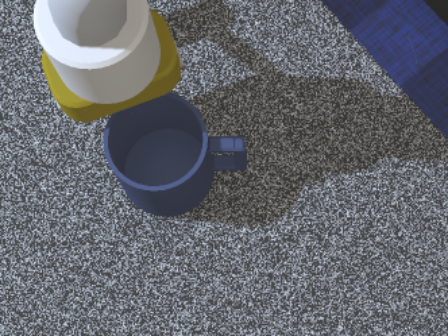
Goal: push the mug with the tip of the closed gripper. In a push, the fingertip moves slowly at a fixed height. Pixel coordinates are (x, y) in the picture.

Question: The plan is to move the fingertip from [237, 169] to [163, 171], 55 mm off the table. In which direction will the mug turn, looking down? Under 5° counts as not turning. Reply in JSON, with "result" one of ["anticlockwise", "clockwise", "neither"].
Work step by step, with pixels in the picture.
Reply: In the picture, it goes mostly left.
The center of mass is at [170, 158]. Projected to the push's height, it's at [168, 153].
The push's line passes below the center of mass.
Pushing left, below the center of mass, turns it clockwise.
Answer: {"result": "clockwise"}
